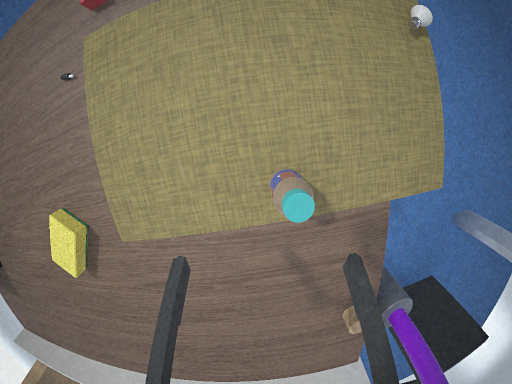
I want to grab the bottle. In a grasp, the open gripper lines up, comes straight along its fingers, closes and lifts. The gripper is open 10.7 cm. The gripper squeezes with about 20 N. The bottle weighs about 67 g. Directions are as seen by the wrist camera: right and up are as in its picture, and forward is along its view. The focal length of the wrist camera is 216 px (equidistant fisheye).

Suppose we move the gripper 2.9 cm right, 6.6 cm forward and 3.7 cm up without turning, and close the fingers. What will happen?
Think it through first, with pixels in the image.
Open fingertips: (239, 203) and (347, 202)
Their height above the table: 7.2 cm
Way in: clear.
The fingers overlap it by 1.9 cm from their tips.
Width at the pads: 2.7 cm
Once gripped, the pads press on it head-on.
Weight: about 67 g
Center of mass: (290, 192)
The pads can hold that.
Answer: It's held firmly, and lifts cleanly.
